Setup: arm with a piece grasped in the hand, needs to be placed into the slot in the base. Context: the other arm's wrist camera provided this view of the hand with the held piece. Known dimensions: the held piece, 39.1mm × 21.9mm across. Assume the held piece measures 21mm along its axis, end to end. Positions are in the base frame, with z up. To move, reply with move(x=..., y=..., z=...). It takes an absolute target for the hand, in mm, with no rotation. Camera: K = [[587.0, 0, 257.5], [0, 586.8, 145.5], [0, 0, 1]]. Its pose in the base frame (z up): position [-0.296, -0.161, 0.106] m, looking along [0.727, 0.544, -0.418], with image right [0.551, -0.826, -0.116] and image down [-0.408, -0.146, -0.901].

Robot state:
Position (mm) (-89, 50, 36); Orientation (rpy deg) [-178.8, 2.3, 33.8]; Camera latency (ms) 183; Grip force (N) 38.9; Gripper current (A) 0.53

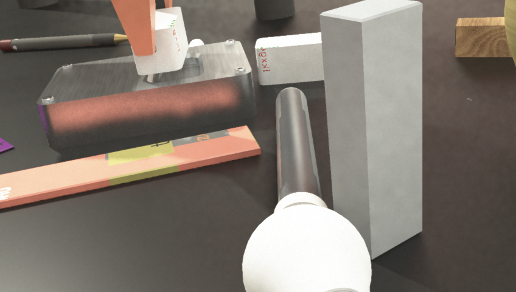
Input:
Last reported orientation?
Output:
[-178.8, 2.3, 33.8]
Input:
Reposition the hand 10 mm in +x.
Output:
move(x=-79, y=50, z=36)
